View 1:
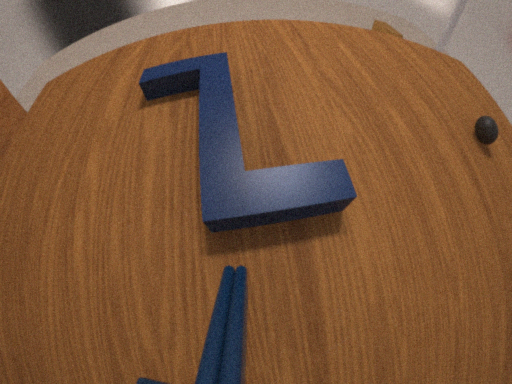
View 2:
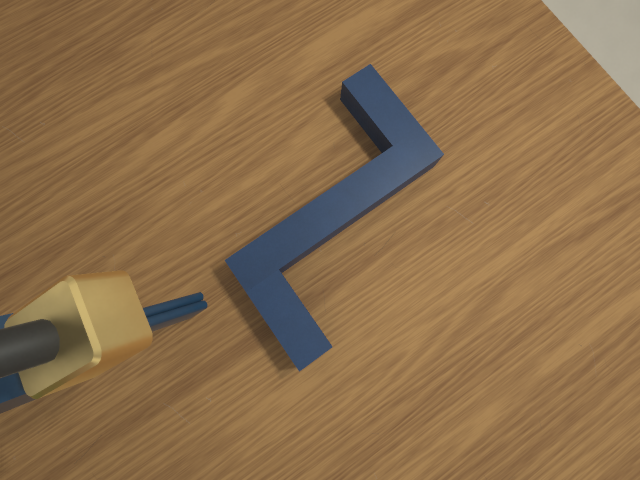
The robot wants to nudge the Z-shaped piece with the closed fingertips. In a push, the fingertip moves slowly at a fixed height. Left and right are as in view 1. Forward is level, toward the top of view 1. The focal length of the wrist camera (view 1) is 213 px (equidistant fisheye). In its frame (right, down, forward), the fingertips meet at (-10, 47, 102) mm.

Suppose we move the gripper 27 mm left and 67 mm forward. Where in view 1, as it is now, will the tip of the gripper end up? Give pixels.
(197, 170)

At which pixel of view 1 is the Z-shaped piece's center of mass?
(218, 117)

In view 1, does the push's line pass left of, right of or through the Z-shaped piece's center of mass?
Left of it

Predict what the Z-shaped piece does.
It slides, and turns clockwise by about 10° (seen from above).

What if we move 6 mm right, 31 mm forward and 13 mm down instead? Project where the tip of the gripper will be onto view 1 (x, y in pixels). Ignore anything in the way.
(248, 232)

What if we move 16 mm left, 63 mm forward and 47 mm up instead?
(195, 121)
